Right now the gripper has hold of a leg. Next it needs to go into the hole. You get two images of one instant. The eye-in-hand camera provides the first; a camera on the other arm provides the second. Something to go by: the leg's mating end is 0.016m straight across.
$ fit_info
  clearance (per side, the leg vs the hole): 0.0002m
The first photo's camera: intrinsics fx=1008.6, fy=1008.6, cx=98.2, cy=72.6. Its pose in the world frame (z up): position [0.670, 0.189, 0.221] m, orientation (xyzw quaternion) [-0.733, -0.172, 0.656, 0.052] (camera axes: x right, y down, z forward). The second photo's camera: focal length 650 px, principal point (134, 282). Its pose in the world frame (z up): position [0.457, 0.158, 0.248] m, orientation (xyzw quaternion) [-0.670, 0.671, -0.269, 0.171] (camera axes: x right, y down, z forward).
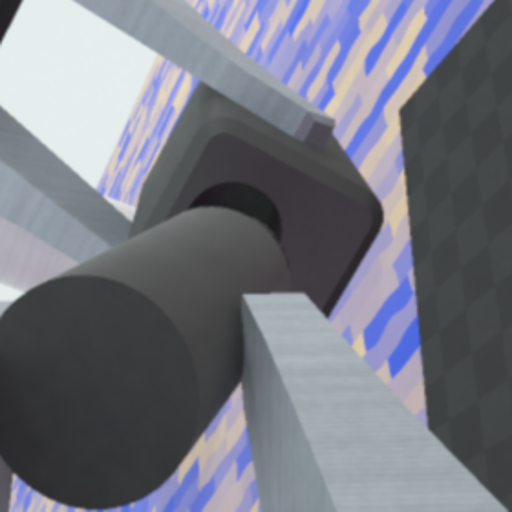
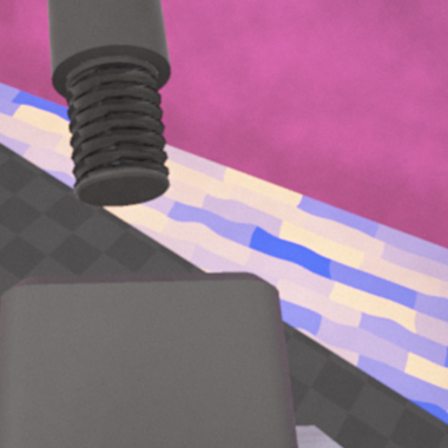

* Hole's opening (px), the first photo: (232, 229)
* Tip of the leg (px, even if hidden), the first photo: (235, 265)
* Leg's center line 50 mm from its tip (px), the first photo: (163, 326)
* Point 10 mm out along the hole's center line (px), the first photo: (234, 247)
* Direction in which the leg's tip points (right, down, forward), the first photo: [0.27, 0.06, 0.96]
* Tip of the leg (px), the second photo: (123, 192)
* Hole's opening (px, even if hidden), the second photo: (124, 305)
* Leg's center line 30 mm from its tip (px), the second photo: (106, 24)
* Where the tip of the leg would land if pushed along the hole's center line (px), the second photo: (124, 305)
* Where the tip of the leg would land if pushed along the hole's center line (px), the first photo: (231, 229)
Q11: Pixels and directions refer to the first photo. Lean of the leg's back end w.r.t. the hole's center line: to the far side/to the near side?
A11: Near side
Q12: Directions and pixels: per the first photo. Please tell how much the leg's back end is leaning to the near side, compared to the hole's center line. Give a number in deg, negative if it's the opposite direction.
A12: +11.6
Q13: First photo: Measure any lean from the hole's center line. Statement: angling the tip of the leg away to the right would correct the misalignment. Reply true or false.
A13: false
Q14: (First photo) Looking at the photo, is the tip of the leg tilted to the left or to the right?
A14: To the right.
